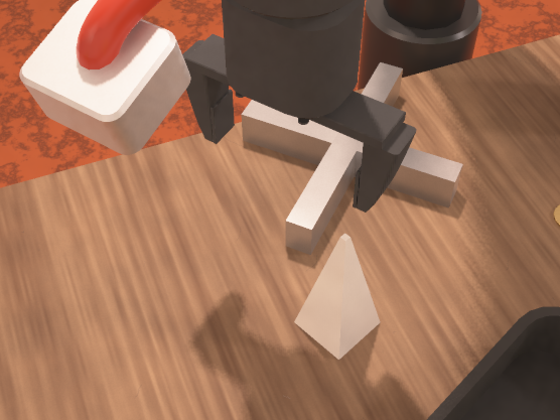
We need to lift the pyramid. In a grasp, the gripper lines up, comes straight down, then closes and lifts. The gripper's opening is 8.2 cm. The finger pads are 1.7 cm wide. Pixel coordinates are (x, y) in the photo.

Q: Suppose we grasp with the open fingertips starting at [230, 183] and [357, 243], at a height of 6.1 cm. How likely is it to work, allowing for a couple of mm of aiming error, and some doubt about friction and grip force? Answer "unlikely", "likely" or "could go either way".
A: could go either way
